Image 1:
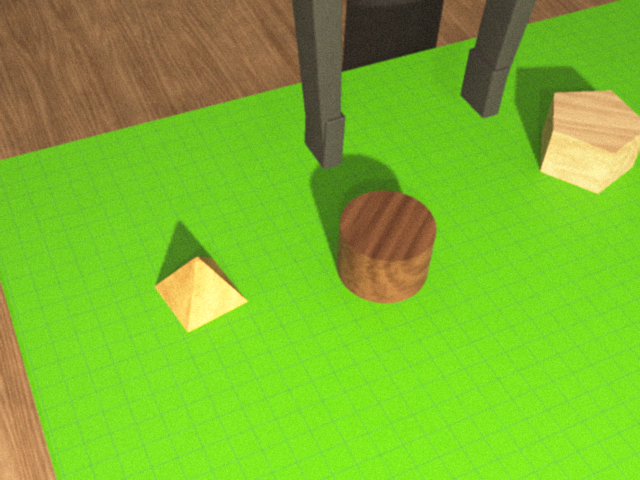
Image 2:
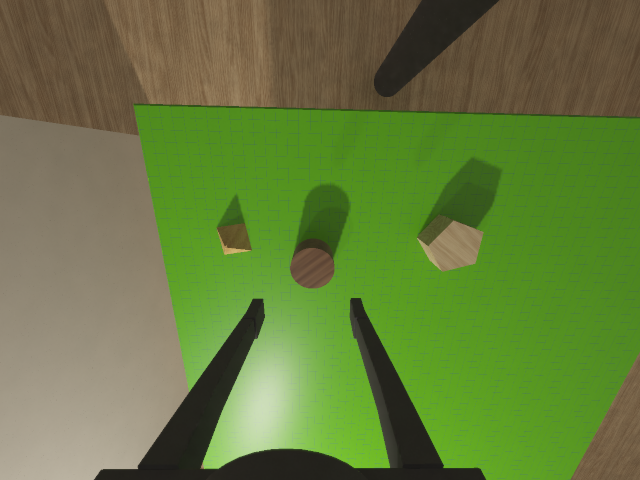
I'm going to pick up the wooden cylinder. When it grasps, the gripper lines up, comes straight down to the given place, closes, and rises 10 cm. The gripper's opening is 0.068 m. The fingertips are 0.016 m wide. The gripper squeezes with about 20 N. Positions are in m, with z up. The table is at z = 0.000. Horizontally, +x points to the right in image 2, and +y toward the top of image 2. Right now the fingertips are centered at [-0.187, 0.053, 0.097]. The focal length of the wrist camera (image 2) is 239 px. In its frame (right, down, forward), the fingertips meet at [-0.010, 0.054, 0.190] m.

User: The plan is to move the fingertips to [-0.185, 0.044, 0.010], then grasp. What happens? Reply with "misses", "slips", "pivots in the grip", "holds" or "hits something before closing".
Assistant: holds

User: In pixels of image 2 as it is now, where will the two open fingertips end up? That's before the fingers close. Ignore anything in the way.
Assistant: [283, 271] and [342, 270]
